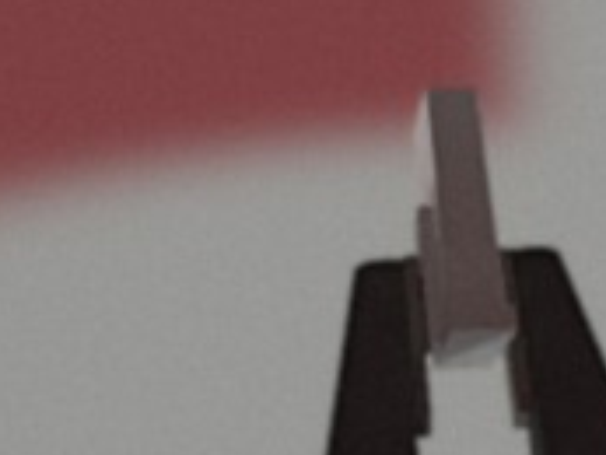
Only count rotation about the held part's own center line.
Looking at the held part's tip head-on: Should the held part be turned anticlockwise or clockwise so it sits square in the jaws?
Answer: clockwise
